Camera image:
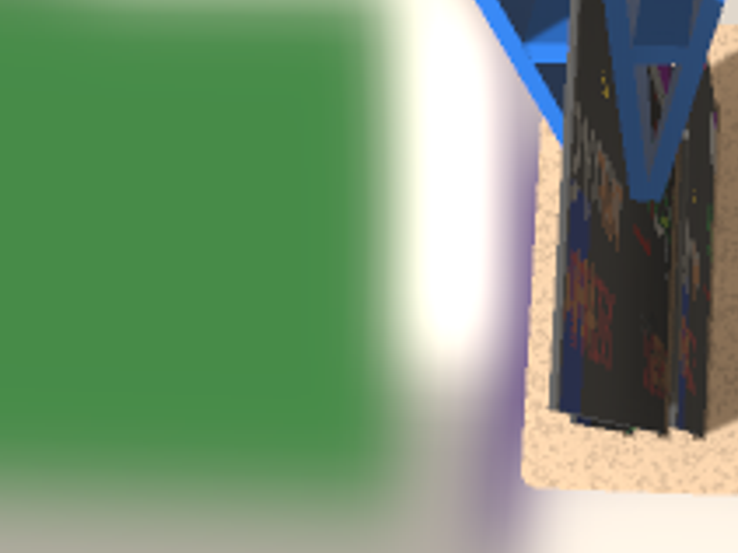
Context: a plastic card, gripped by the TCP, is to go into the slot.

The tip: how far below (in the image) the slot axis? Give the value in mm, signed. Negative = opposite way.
0.0

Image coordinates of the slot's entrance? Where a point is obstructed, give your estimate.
(672, 267)

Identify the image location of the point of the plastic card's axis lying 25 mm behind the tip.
(651, 225)

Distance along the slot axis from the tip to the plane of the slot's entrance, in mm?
Unclear from nearly end-on: roughly 0 to 15 mm. A look from the side would settle it.

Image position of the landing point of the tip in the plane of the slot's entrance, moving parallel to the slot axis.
(672, 267)

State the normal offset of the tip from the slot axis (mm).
0.1
